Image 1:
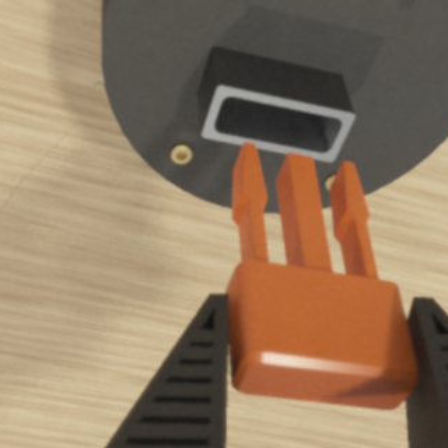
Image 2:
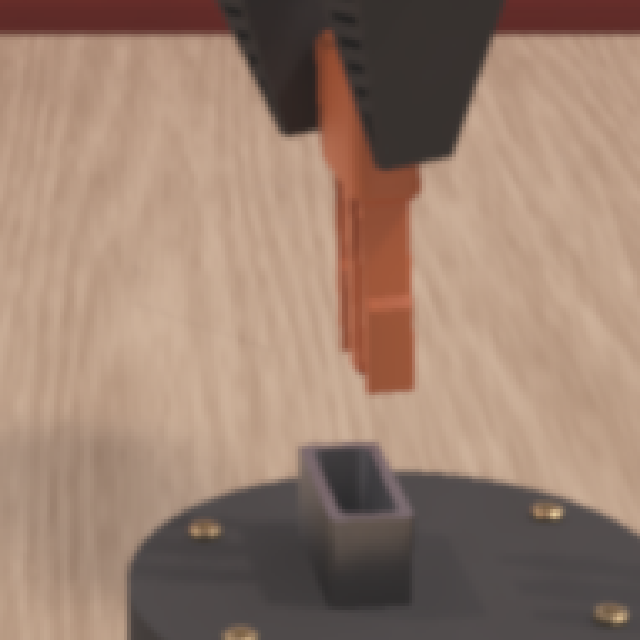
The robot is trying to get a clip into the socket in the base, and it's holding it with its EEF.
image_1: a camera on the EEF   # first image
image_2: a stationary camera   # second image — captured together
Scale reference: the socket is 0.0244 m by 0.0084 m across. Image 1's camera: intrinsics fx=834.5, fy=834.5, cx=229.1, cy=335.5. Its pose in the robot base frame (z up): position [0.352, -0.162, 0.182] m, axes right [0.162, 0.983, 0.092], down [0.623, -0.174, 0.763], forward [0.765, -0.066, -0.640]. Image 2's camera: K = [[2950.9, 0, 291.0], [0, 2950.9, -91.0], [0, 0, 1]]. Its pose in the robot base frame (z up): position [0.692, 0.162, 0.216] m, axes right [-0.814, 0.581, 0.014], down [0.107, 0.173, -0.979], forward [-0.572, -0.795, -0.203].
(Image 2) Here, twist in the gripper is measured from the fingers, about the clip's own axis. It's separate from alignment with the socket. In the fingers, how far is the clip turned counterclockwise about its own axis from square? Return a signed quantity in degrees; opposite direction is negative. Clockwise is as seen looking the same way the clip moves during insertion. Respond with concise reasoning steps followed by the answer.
Across its leading end, its midline runs from [353, 371] to [400, 366]
Square in the fingers, that would run from [355, 373] to [398, 364]
So it's rolled about 16° clockwise
Answer: -16
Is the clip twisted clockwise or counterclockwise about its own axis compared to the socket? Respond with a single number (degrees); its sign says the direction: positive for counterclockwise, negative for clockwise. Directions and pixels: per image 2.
1
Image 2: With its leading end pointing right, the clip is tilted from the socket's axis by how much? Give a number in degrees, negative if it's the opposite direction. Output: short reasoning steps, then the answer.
Leading end at [377, 368]
30 mm back along its center line: [370, 166]
If it were straight, that would be at [381, 166]
The difference has a component of 11.5 px left
At about 7.1 px/mm, that's 11.5 / 7.1 = 1.6 mm
Its back end leans asin(1.6 / 30) = 3° that way, so its leading end points right
Answer: 3
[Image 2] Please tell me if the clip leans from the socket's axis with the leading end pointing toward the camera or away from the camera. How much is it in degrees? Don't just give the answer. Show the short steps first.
Leading end at [377, 368]
30 mm back along its center line: [370, 166]
If it were straight, that would be at [381, 166]
The difference has a component of 0.8 px away from the camera
At about 2.04 px/mm, that's 0.8 / 2.04 = 0.4 mm
Its back end leans asin(0.4 / 30) = 1° that way, so its leading end points toward the camera
Answer: toward, 1°
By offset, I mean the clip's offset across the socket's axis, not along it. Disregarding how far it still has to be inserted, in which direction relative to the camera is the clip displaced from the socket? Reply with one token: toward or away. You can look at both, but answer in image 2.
away
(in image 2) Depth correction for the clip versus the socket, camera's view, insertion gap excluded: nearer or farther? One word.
nearer
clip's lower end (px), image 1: [293, 167]
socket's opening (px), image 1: [278, 125]
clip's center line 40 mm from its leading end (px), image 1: [321, 348]
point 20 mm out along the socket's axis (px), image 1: [293, 193]
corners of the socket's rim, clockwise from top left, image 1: [224, 94], [345, 119], [328, 154], [211, 131]
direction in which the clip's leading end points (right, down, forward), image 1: [-0.05, -0.79, 0.61]
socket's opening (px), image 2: [354, 479]
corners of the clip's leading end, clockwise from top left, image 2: [339, 348], [385, 343], [416, 390], [368, 395]
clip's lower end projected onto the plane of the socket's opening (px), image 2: [375, 477]
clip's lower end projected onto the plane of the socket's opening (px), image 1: [281, 112]
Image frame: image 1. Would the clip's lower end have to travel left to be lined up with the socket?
yes
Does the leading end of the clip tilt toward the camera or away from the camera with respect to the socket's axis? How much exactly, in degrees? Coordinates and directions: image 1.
toward, 2°
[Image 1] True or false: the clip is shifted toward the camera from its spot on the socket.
True
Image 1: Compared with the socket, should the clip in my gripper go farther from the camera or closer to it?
It should go farther from the camera.
